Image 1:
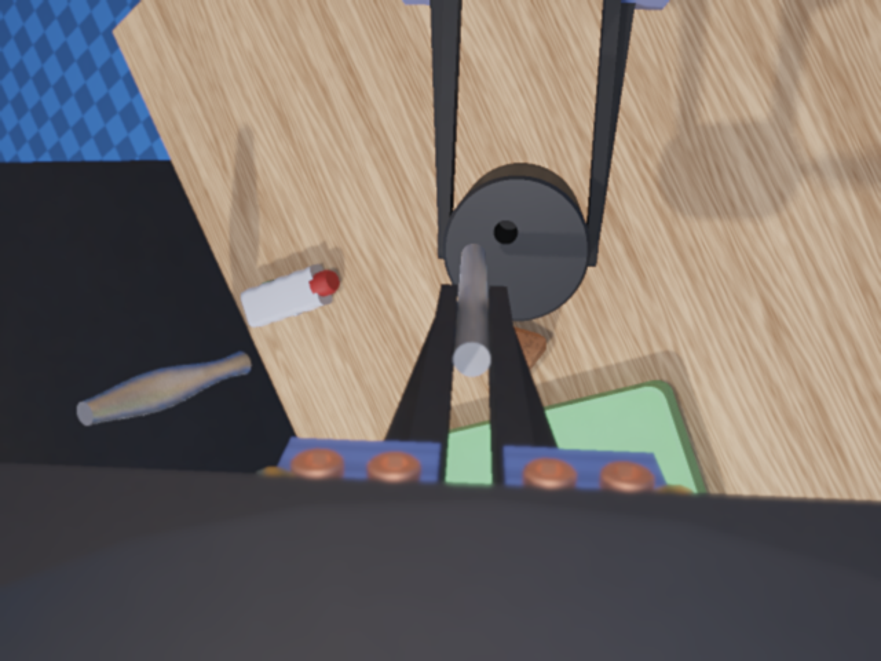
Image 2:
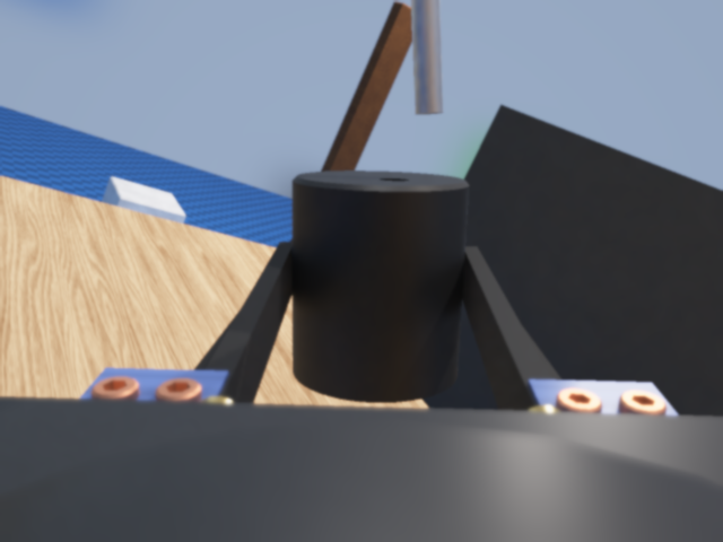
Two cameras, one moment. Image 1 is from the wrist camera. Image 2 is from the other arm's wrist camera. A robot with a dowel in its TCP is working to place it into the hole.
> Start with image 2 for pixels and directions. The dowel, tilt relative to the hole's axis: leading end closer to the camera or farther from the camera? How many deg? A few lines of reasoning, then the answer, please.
Leading end at (429, 113)
20 mm back along its center line: (425, 19)
If it were straight, that would be at (433, 18)
The difference has a component of 0.7 px farther from the camera
At about 0.71 px/mm, that's 0.7 / 0.71 = 1.0 mm
Its rear end leans asin(1.0 / 20) = 3° that way, so its leading end points closer to the camera
So: closer, 3°
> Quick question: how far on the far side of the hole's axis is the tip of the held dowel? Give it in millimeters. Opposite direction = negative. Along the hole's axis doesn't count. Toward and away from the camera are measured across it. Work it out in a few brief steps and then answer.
Leading end at (429, 113), hole at (394, 179)
Gap along the axis ≈ 14.6 mm
Pushed straight in, it lands at (426, 179)
Its miss has a component of 1.7 px farther from the camera
Scale that way ≈ 0.38 px/mm
Offset = 1.7 / 0.38 = 4.5 mm
So: 4.5
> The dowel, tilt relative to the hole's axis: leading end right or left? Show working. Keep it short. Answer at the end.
Leading end at (429, 113)
20 mm back along its center line: (425, 19)
If it were straight, that would be at (433, 18)
The difference has a component of 7.4 px left
At about 4.6 px/mm, that's 7.4 / 4.6 = 1.6 mm
Its rear end leans asin(1.6 / 20) = 5° that way, so its leading end points right
So: right
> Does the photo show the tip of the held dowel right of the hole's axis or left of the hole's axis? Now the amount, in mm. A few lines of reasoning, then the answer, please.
Leading end at (429, 113), hole at (394, 179)
Gap along the axis ≈ 14.6 mm
Pushed straight in, it lands at (426, 179)
Its miss has a component of 31.9 px right
Scale that way ≈ 4.42 px/mm
Offset = 31.9 / 4.42 = 7.2 mm
So: right, 7.2 mm
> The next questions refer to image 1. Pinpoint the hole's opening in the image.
(505, 232)
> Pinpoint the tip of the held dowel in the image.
(473, 255)
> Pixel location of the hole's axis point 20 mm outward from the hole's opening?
(502, 245)
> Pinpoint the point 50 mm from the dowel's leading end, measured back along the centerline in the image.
(472, 316)
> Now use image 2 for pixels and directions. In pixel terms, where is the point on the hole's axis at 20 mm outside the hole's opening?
(397, 86)
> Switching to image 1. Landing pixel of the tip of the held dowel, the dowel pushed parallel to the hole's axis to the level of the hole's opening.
(477, 245)
